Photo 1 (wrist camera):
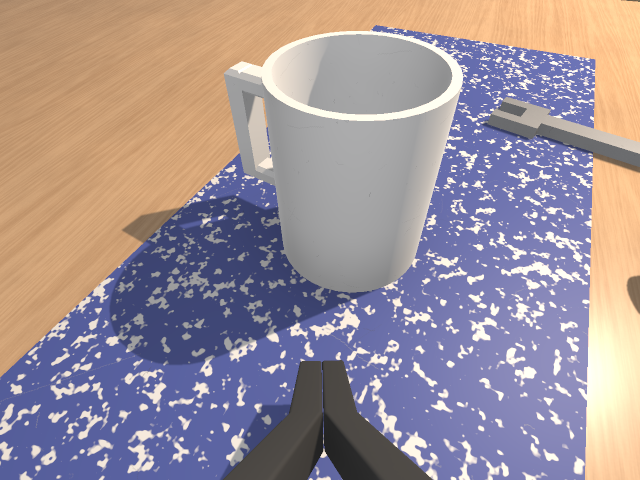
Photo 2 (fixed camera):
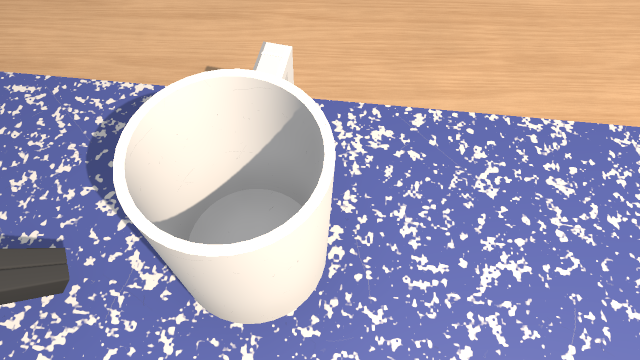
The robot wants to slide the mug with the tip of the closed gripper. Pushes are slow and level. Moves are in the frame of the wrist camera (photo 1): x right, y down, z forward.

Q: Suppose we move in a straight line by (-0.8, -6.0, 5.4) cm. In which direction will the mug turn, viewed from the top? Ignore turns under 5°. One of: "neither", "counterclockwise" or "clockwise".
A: clockwise

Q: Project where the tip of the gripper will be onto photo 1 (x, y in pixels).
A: (304, 216)

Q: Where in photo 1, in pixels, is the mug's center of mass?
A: (340, 174)

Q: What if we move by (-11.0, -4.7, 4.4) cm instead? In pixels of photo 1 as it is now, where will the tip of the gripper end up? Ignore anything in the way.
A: (84, 241)
